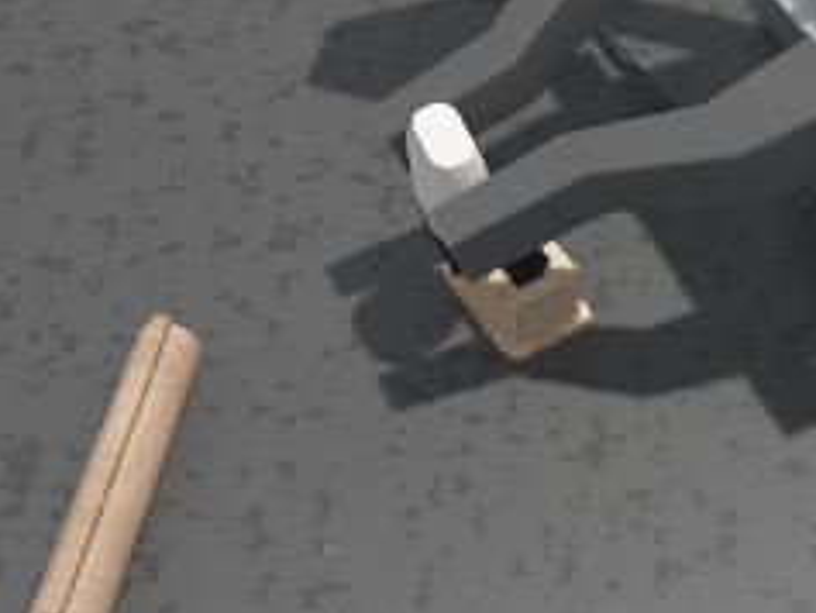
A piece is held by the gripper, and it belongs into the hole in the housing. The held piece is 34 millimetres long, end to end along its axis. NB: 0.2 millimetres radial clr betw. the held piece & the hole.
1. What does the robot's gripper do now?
Tilt the piece's top 9 deg away from the viewer, pivoting on its bottom. Twist it 8 deg anticlockwise, as seen from its top. Shift the piece 11 mm to the right and 3 mm toward the viewer. Then push it straight in.

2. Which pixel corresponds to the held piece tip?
(456, 236)

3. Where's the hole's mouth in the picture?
(513, 248)

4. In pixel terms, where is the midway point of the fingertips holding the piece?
(418, 193)

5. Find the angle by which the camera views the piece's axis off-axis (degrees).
33 deg

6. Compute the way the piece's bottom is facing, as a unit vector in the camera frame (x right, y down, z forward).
[0.06, 0.60, 0.80]

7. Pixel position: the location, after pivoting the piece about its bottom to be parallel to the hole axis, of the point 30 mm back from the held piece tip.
(445, 128)

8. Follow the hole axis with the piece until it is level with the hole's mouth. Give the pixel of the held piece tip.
(456, 242)
